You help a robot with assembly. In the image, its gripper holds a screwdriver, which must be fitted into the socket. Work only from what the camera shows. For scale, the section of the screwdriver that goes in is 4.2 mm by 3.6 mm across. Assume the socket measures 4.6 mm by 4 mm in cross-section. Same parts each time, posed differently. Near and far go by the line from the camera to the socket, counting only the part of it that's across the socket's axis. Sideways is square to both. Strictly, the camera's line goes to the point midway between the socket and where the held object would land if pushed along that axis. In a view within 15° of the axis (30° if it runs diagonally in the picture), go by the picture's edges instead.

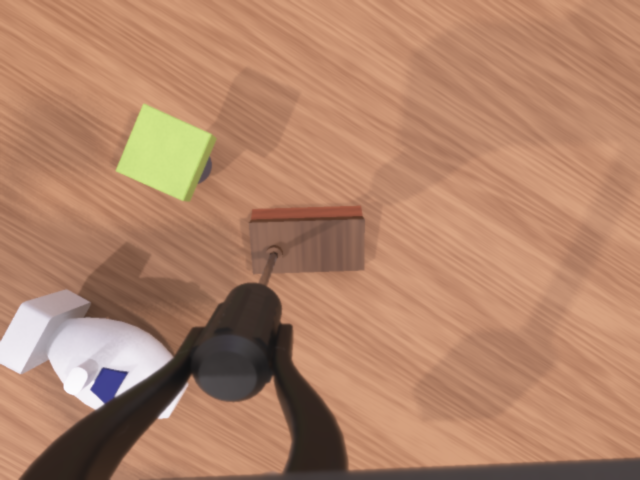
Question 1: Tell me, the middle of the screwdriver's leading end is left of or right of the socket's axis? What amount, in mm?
Left, 0.1 mm
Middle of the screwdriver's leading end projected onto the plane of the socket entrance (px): [273, 255]
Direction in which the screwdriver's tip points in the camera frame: [0.00, -0.28, 0.96]

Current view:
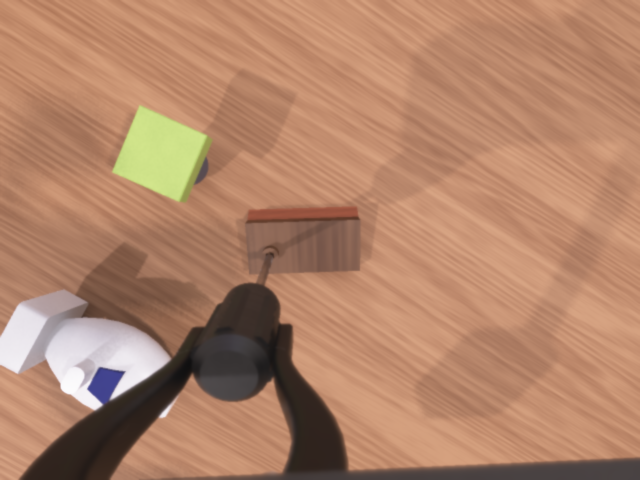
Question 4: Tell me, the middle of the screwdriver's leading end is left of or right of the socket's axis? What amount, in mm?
0.0 mm
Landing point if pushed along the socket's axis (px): [269, 256]
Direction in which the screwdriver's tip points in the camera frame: [-0.03, -0.27, 0.96]

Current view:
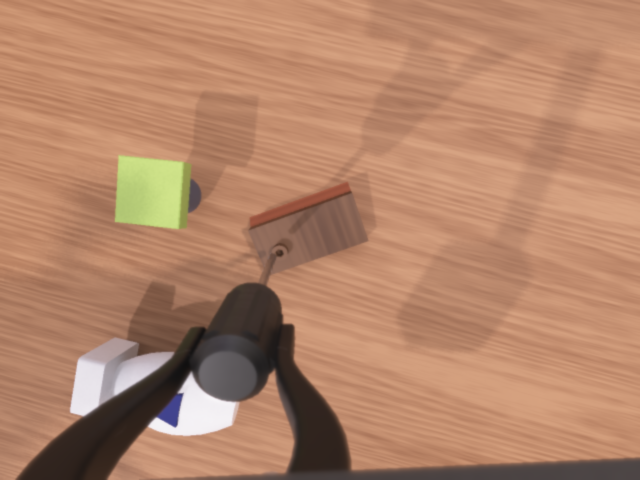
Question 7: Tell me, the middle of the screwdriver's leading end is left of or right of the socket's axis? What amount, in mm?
Left, 2.9 mm
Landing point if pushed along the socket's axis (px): [275, 250]
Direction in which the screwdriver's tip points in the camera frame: [-0.01, -0.28, 0.96]

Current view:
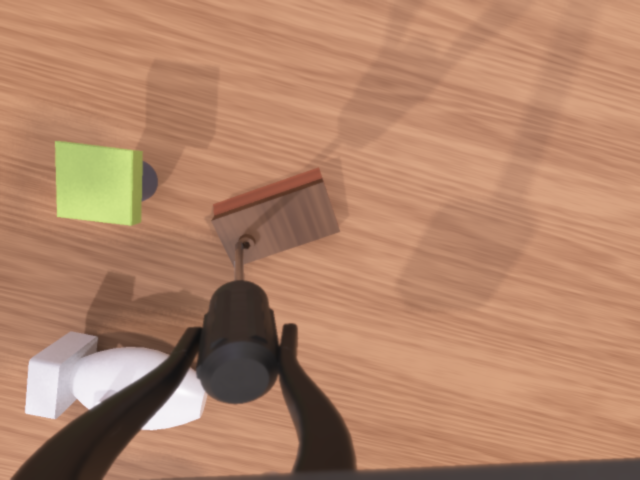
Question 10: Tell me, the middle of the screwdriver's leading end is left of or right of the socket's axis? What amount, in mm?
Left, 3.4 mm
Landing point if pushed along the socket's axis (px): [239, 243]
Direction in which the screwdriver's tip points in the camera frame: [-0.21, -0.36, 0.91]
